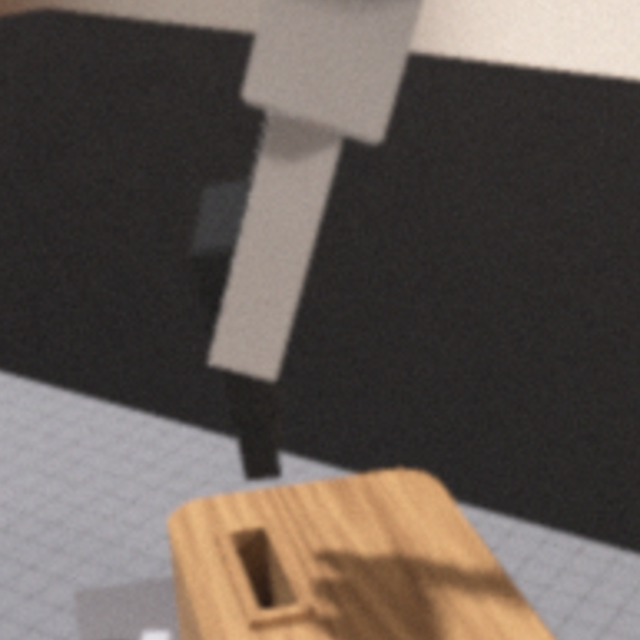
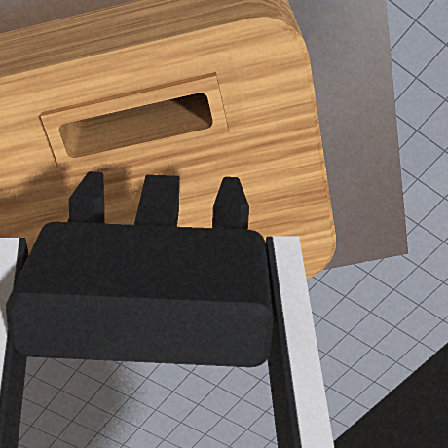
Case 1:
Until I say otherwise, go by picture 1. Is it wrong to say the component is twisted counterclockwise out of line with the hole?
Yes

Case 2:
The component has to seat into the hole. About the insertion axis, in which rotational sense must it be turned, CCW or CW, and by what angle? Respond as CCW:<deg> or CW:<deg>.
CCW:14.6

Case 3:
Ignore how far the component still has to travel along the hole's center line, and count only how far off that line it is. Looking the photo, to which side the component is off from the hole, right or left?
Right

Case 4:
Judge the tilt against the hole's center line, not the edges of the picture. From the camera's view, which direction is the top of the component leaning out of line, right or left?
Left

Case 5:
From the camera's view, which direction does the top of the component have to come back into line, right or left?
Right

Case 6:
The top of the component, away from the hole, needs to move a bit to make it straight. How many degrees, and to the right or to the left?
5.9° to the right

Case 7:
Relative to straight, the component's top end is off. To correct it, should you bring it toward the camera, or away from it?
away

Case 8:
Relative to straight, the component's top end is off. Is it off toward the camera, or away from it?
toward

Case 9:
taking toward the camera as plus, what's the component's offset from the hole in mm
-6.1 mm
